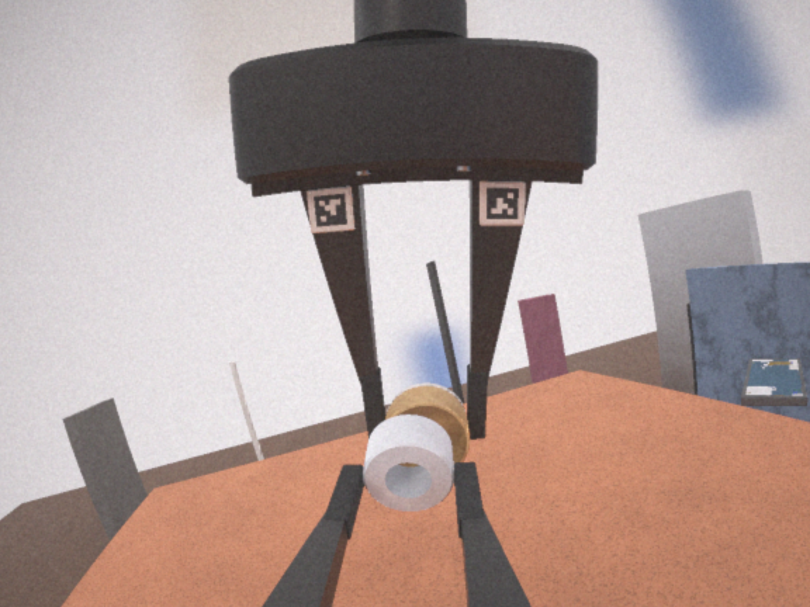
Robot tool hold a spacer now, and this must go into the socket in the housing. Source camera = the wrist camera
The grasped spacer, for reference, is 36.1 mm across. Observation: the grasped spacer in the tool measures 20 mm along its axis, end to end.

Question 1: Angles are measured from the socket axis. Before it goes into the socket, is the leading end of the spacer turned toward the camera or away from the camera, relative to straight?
toward
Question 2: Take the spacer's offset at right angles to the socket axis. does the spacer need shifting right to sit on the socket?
yes
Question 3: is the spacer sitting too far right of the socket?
no
